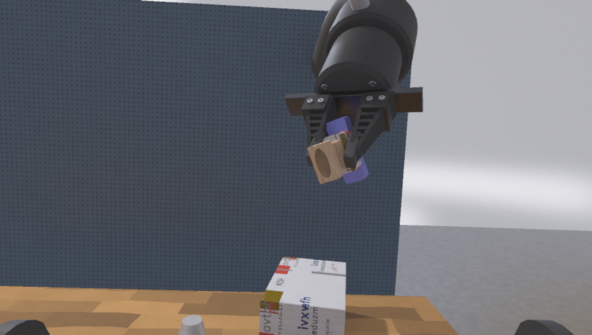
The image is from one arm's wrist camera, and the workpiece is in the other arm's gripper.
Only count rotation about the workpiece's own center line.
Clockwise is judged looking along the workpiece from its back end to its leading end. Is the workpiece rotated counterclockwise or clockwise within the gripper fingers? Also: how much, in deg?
Clockwise, 19°
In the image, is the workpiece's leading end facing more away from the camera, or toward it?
Toward
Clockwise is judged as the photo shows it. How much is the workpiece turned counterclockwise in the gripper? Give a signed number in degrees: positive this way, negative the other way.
19
